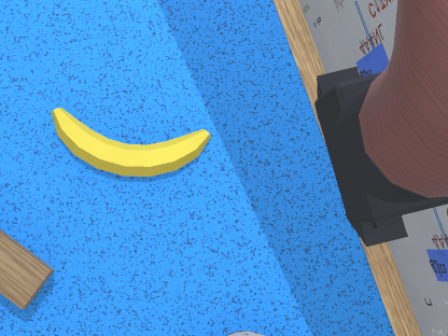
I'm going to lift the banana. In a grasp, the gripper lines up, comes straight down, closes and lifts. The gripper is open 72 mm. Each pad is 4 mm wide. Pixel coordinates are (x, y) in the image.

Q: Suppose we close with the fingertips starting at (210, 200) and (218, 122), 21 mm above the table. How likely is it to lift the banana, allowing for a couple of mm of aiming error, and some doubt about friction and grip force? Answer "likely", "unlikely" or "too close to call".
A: unlikely
